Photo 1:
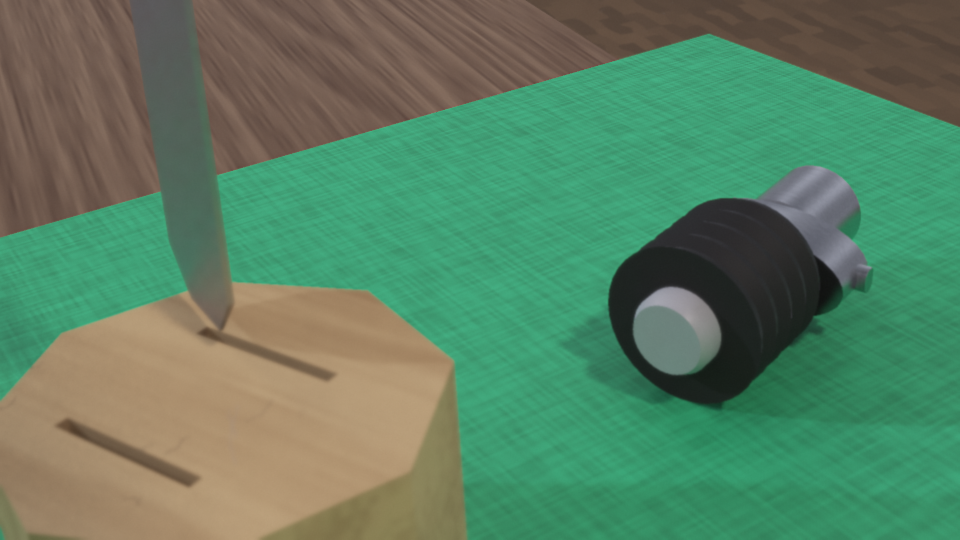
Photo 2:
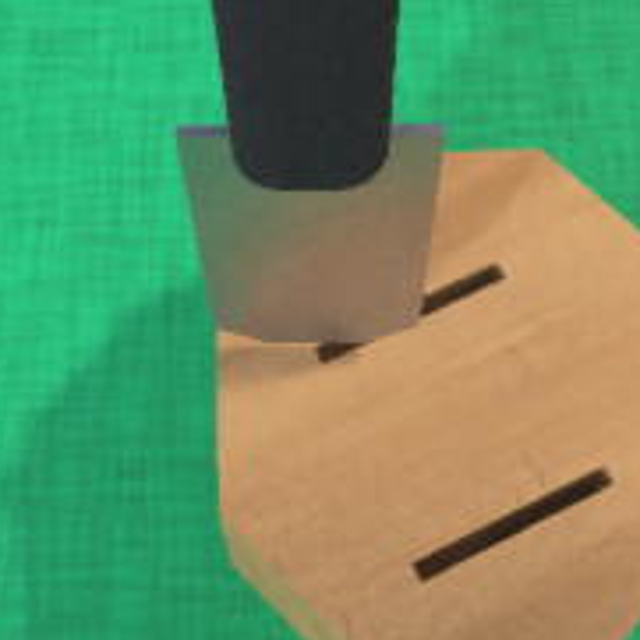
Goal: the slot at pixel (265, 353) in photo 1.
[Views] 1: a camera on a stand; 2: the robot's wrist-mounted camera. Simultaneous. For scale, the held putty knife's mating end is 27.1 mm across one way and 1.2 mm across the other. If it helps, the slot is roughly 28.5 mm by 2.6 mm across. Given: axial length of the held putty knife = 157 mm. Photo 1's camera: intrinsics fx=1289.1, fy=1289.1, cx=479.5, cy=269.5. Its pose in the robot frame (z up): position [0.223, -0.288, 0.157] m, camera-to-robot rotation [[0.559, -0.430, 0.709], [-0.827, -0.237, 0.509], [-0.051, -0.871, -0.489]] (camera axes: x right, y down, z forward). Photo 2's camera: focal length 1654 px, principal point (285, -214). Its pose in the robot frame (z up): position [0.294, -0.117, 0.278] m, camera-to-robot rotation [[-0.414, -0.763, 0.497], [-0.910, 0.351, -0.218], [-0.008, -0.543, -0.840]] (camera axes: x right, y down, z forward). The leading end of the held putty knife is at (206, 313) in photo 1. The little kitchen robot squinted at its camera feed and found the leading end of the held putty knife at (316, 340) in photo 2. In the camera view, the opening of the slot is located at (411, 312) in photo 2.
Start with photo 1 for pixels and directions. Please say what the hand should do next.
Roll the held putty knife 25° counterclockwise, as seen from its top. Move the held putty knife 8.2 mm right and 11.2 mm to the near side. Then push it straight in.
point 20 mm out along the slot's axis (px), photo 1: (247, 243)
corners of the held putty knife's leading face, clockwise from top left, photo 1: (191, 298), (194, 297), (223, 330), (219, 331)
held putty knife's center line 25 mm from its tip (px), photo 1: (185, 175)
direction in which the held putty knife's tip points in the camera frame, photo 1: [0.03, 0.89, 0.46]
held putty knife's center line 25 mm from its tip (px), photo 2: (315, 282)
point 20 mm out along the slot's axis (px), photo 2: (419, 269)
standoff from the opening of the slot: 2.6 mm
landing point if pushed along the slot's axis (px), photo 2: (316, 345)
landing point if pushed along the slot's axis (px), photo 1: (209, 326)
